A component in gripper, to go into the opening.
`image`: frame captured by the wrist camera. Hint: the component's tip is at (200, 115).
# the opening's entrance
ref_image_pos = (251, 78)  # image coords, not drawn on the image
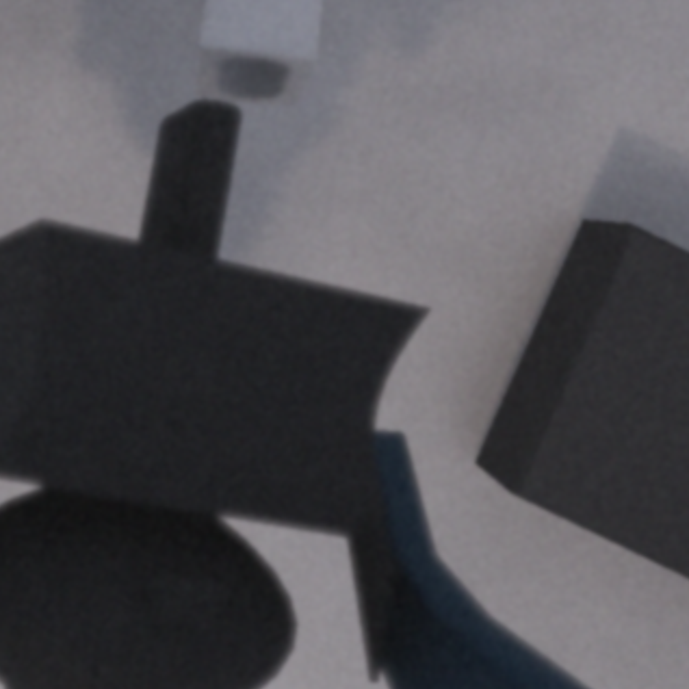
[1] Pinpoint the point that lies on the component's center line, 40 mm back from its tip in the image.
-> (105, 642)
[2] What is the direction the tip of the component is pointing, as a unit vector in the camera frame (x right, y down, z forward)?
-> [0.16, -0.94, 0.30]
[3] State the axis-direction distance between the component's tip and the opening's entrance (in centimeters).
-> 0.3 cm
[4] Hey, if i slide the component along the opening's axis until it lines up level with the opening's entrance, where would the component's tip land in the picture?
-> (204, 79)
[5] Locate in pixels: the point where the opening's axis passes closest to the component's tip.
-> (247, 115)
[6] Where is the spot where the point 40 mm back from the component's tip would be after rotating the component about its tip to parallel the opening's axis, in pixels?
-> (141, 644)
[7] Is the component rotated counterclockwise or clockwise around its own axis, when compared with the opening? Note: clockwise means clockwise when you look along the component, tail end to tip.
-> clockwise
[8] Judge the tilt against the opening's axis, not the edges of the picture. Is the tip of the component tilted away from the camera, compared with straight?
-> Yes
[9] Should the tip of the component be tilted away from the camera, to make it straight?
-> No
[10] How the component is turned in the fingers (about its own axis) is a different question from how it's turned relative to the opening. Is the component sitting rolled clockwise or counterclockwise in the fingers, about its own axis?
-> clockwise
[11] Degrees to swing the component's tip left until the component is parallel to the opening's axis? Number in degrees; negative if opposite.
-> 4
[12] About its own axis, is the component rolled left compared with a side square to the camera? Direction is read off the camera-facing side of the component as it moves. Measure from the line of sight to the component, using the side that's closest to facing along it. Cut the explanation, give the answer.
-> no
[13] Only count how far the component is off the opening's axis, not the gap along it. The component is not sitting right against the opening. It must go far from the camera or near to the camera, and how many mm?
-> Near to the camera, by 2 mm.
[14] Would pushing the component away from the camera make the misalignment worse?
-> Yes
